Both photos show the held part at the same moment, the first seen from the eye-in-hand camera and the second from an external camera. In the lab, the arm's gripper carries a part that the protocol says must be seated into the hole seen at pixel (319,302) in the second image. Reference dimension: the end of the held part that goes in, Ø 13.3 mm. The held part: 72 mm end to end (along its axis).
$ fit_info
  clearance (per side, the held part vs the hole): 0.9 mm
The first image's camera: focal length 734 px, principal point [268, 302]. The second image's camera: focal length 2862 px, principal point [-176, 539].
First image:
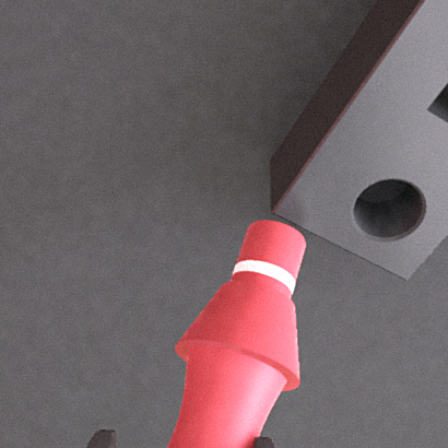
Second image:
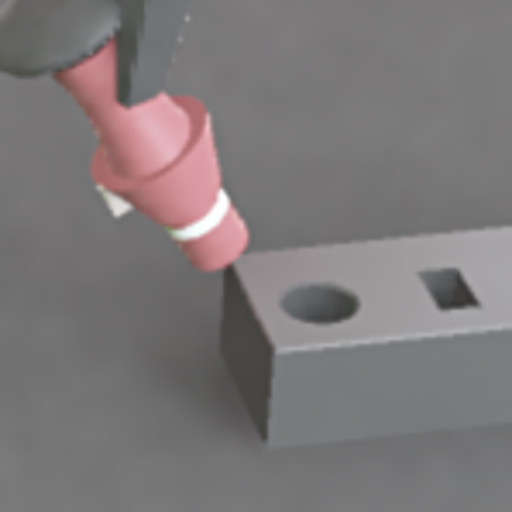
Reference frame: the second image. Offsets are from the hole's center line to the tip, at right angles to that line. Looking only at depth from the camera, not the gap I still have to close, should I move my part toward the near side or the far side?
Toward the near side.
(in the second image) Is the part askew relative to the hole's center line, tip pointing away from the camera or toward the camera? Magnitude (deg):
Away, 10°
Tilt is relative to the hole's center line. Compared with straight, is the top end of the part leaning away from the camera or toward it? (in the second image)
Toward
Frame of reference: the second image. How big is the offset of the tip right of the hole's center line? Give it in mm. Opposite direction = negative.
-21
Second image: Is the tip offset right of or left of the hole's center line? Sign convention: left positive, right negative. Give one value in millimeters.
+21
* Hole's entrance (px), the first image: [388, 211]
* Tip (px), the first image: [276, 235]
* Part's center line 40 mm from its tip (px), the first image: [224, 408]
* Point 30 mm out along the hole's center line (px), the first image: [409, 298]
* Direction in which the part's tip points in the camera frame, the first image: [0.27, -0.89, 0.37]
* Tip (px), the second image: [219, 248]
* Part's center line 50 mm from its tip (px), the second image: [102, 75]
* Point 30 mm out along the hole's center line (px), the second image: [330, 173]
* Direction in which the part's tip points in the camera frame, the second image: [0.54, 0.63, 0.56]
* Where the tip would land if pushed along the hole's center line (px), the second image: [218, 262]
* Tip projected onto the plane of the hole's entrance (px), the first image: [276, 226]
